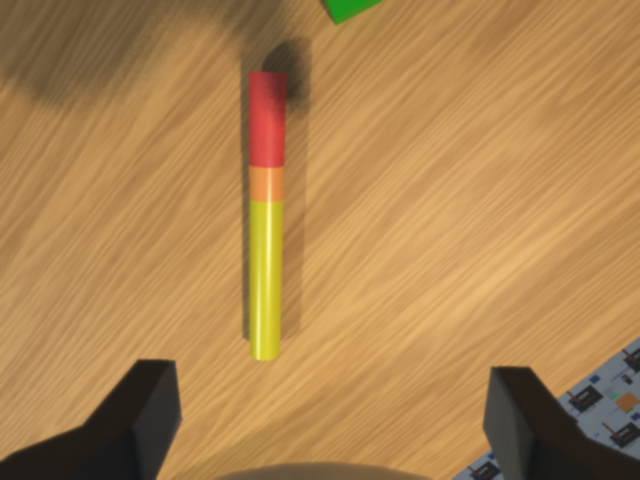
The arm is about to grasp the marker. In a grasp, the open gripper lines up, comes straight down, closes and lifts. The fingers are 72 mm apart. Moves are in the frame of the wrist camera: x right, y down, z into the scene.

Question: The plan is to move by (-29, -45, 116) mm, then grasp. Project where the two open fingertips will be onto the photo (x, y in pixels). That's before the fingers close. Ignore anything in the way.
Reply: (192, 221) and (339, 222)

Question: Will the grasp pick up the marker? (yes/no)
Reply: yes
